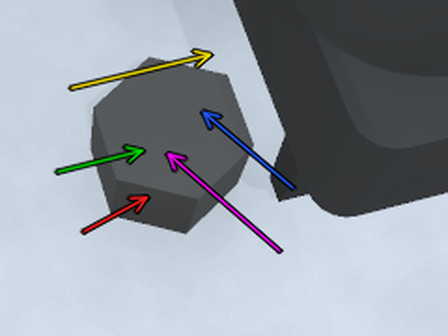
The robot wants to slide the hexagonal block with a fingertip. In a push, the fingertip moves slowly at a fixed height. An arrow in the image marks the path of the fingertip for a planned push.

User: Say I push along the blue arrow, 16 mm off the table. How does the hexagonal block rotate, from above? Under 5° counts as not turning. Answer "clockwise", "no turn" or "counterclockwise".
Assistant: counterclockwise
